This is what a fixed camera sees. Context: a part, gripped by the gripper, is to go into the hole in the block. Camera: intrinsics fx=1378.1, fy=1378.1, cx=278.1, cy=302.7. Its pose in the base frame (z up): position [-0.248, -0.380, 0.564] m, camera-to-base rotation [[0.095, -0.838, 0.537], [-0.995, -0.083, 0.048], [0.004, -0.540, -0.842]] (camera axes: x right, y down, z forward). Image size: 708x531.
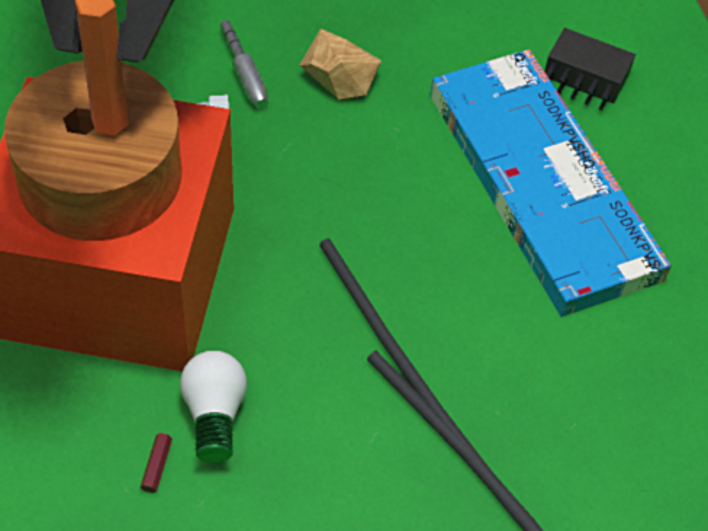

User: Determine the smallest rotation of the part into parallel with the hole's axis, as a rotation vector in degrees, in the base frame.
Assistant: [0, -3, 0]
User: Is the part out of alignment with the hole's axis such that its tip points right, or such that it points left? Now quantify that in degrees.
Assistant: Left, 1°
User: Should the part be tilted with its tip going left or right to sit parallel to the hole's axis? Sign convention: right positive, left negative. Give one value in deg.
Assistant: 1
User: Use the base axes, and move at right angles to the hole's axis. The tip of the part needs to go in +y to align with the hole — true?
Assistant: Yes
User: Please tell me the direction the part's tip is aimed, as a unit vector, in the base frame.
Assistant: [-0.05, 0.00, -1.00]
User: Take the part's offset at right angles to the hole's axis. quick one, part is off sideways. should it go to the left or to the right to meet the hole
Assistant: to the left
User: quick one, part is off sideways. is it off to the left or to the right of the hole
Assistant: to the right
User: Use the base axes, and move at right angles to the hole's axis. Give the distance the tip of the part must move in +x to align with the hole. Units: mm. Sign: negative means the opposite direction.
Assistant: 2.4
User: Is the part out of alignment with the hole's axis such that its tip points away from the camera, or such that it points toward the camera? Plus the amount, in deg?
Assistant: Toward, 3°
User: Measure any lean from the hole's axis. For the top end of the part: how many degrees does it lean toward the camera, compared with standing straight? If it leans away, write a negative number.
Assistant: -3°
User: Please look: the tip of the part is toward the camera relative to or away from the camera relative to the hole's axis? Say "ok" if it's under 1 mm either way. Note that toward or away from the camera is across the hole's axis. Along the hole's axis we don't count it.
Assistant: Toward
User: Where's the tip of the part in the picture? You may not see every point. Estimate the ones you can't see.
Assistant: [110, 123]
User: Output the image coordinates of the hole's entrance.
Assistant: [81, 121]
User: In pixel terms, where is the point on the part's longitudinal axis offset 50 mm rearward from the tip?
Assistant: [99, 35]
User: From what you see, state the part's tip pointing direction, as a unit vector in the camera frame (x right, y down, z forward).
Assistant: [-0.01, 0.58, 0.81]
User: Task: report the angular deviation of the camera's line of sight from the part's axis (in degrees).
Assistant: 43°
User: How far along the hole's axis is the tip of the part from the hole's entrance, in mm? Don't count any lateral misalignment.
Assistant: 3.2 mm
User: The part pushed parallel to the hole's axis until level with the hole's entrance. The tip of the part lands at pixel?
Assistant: [111, 128]
